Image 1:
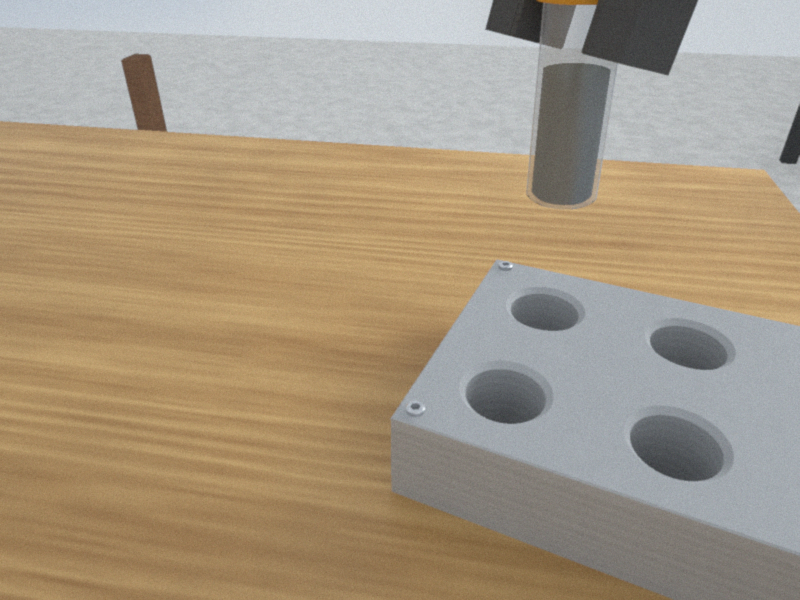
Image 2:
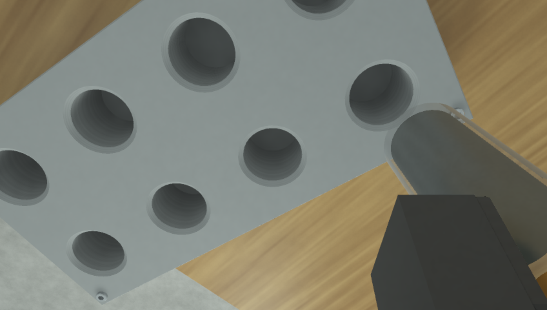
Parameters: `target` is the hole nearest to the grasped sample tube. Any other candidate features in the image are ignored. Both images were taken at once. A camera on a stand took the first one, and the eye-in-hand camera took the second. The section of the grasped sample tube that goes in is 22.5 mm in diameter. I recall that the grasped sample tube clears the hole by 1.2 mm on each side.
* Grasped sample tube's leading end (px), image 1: [560, 196]
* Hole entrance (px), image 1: [545, 307]
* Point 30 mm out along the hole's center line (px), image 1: [556, 235]
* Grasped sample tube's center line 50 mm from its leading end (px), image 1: [581, 31]
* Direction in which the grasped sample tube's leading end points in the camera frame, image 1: [0.03, 0.84, 0.54]
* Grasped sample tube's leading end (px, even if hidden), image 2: [423, 140]
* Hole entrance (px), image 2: [382, 97]
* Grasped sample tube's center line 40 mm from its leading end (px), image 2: [513, 232]
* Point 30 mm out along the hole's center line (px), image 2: [407, 126]
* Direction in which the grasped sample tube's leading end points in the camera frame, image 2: [-0.03, -0.44, 0.90]
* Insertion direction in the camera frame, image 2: [0.00, -0.45, 0.89]
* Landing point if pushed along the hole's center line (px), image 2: [380, 91]
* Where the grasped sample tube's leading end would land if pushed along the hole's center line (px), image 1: [542, 310]
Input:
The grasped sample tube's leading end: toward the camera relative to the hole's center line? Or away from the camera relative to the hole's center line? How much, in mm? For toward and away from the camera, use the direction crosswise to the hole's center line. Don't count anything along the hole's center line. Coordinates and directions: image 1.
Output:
Toward, 2 mm
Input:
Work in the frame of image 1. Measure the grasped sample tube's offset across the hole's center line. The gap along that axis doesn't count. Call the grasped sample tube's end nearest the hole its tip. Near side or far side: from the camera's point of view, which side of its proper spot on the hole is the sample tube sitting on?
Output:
Near side
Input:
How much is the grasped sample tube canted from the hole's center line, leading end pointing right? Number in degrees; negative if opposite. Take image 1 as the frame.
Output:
2
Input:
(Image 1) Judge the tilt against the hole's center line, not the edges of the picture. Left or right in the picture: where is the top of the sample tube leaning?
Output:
Left
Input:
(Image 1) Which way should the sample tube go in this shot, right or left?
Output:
It should go right.
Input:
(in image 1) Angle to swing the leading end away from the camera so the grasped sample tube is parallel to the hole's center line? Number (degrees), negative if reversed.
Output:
1
